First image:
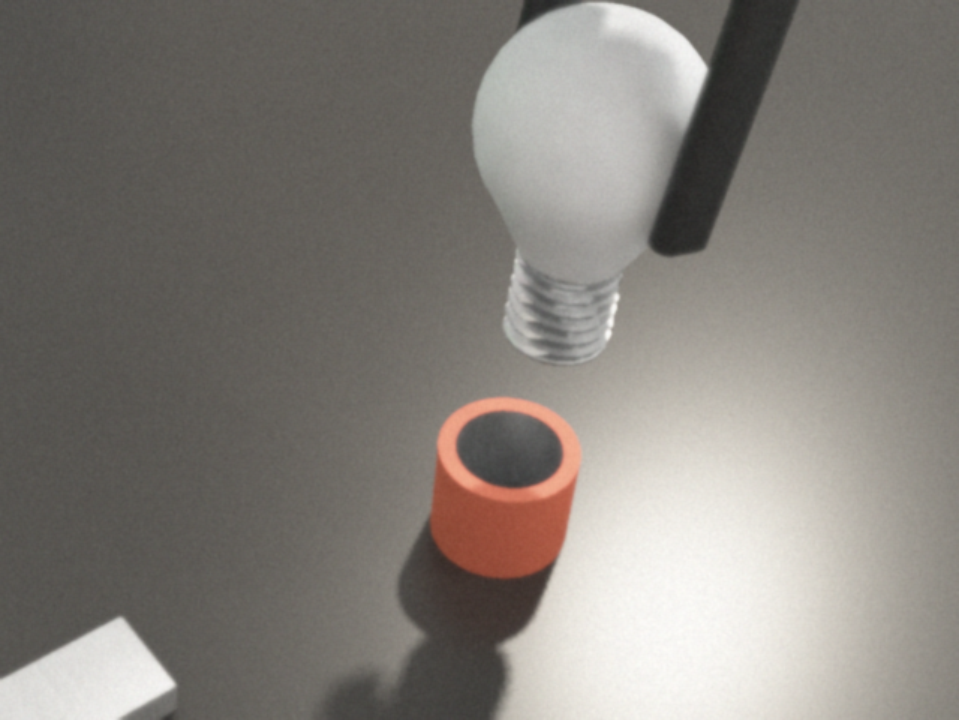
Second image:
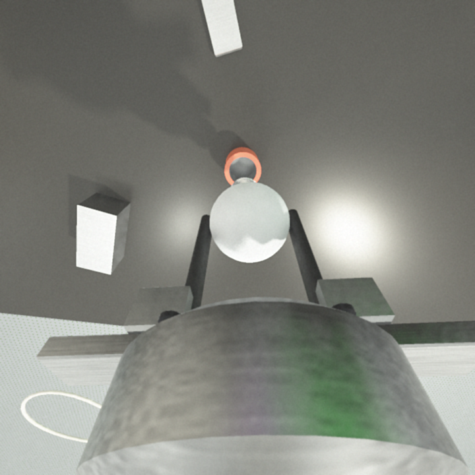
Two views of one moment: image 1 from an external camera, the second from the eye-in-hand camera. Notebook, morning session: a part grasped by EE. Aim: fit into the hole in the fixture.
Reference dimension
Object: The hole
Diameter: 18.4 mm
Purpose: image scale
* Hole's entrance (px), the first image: x=509, y=448
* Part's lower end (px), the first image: x=554, y=334
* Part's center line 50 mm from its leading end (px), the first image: x=611, y=55
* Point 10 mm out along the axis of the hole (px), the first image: x=516, y=405
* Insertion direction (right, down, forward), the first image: [-0.09, 0.73, 0.67]
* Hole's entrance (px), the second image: x=242, y=171
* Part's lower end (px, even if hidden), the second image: x=244, y=190
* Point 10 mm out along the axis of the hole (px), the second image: x=243, y=175
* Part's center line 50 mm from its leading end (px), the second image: x=251, y=236
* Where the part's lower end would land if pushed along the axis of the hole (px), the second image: x=243, y=179
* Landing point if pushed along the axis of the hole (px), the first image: x=537, y=439
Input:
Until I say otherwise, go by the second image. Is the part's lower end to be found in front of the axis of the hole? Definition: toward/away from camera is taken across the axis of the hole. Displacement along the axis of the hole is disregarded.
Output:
No
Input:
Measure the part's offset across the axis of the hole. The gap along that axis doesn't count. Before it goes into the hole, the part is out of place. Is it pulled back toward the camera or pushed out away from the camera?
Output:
Pushed out
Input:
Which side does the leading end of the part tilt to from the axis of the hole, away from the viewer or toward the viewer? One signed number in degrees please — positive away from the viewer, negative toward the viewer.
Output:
-3.1
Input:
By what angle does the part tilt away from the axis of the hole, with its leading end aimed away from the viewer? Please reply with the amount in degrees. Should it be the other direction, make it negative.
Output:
-3.1
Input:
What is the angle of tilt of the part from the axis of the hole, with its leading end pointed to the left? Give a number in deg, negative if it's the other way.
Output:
+1.2
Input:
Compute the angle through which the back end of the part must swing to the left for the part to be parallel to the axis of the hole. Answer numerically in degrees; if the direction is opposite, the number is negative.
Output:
+1.2
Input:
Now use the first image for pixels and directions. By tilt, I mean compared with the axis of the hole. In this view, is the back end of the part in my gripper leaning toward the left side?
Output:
No
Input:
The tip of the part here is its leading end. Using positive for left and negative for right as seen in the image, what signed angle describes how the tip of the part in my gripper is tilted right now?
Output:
1.6°
